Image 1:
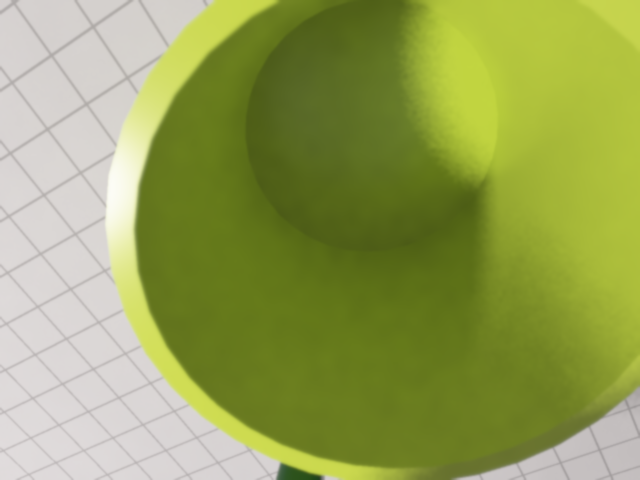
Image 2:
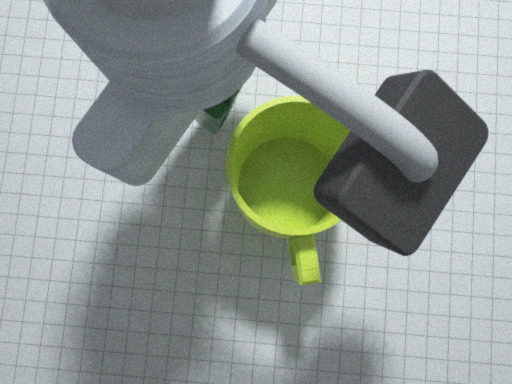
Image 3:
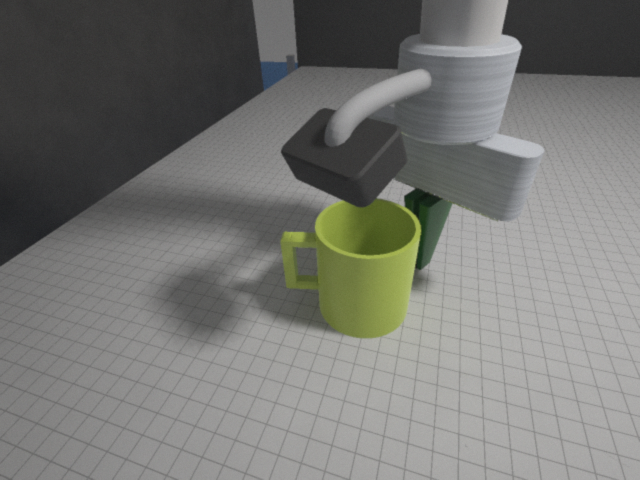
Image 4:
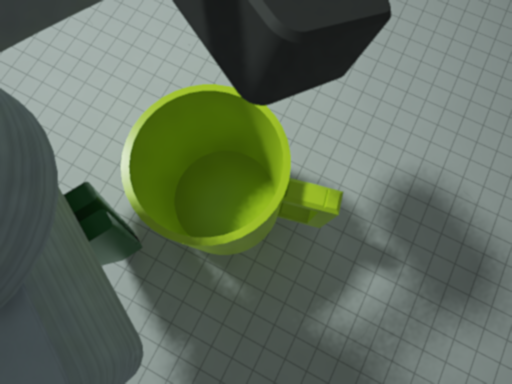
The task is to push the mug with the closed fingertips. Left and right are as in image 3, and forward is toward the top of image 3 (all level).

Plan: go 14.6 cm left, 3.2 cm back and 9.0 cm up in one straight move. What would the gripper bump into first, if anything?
The mug
